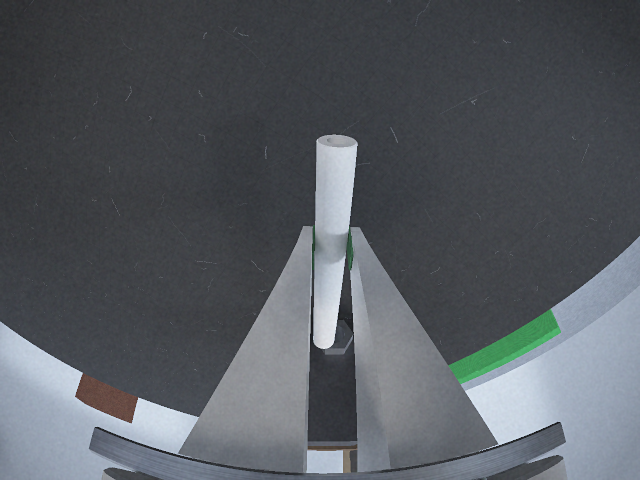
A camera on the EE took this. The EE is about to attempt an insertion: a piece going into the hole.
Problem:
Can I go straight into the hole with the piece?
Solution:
No. Swing the piece's tail end 3° to the near side, pivoting on its leading end. Move the piece 6 mm right and 7 mm to the far side. Then push it straight in.
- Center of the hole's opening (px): (334, 333)
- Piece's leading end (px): (323, 339)
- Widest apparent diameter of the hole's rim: 20 px
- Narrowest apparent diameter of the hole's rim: 18 px
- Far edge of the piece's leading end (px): (324, 330)
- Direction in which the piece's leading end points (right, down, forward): [-0.01, 0.75, 0.66]
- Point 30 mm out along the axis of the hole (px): (337, 303)
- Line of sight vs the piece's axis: 29°
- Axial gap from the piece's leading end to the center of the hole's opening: 6 mm
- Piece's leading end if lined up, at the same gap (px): (335, 328)
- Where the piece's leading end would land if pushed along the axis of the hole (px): (323, 344)
